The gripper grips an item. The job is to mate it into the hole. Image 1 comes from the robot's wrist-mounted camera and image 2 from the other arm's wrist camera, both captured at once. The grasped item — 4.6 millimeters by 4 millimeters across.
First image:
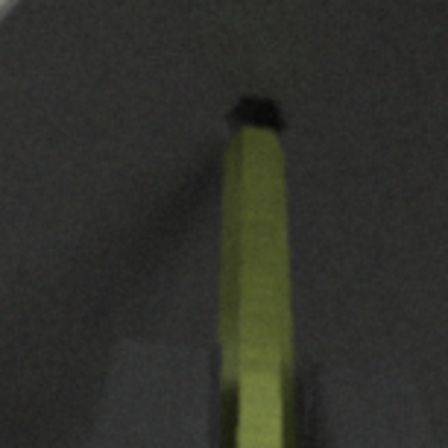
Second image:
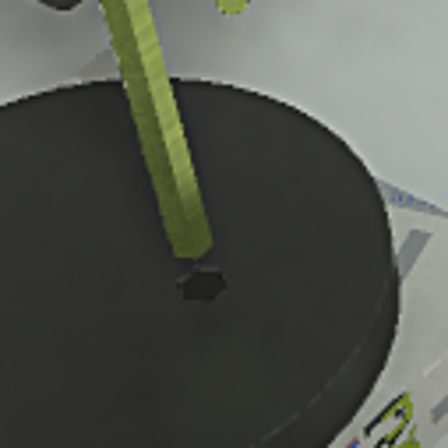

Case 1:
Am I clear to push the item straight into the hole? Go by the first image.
Yes. It's lined up and straight, so guide it straight in.
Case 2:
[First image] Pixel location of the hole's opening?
x=254, y=124
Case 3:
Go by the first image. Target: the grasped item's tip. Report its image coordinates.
x=254, y=150
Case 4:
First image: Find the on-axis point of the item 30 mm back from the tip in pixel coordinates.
x=255, y=346
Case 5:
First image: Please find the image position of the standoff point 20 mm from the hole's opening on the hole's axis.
x=254, y=235
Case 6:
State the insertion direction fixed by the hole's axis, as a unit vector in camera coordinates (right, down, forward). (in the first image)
[0.01, -0.28, 0.96]
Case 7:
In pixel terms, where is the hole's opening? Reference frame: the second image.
x=202, y=283
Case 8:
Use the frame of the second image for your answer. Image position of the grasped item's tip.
x=192, y=246
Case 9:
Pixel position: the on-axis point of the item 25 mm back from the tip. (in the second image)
x=136, y=50
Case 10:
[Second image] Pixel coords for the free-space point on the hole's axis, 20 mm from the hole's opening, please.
x=160, y=135
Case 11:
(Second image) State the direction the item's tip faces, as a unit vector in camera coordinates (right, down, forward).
[0.08, 0.66, 0.75]
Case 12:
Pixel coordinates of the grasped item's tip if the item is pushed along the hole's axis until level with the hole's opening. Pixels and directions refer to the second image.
x=202, y=283
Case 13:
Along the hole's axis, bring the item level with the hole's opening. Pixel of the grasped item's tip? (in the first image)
x=254, y=124
